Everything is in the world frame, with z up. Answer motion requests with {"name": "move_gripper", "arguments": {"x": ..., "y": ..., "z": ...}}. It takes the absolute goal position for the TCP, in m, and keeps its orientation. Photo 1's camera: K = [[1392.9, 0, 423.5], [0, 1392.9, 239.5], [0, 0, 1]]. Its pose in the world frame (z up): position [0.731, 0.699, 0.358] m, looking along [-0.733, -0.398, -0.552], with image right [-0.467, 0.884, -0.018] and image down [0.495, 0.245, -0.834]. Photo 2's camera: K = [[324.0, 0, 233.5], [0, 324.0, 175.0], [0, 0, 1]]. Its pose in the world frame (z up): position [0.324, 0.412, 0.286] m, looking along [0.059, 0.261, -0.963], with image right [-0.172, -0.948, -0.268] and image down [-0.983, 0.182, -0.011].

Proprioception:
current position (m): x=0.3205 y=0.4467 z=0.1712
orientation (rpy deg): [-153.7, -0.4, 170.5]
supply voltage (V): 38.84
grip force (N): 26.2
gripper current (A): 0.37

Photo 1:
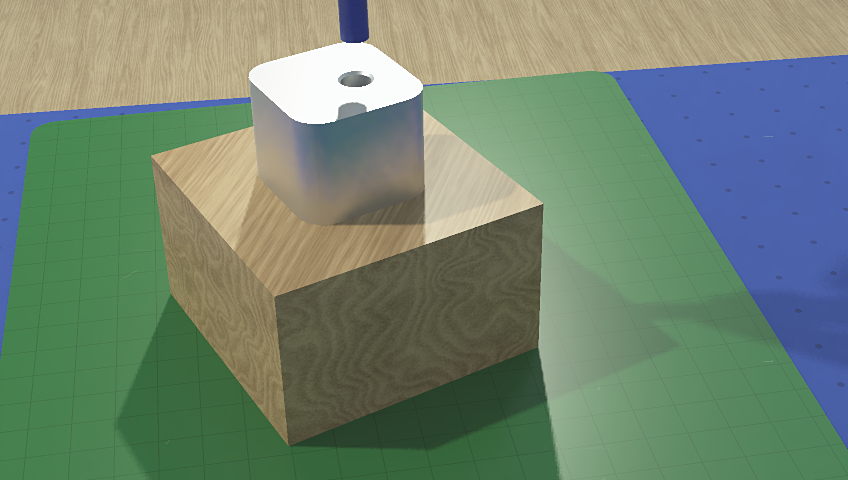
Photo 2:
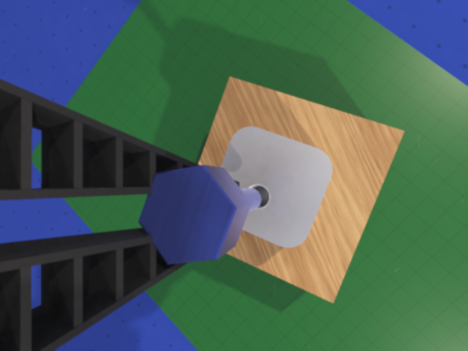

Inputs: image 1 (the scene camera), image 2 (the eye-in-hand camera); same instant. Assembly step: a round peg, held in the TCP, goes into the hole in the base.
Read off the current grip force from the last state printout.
26.2 N

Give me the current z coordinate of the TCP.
0.1712 m

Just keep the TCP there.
{"name": "move_gripper", "arguments": {"x": 0.3205, "y": 0.4467, "z": 0.1712}}
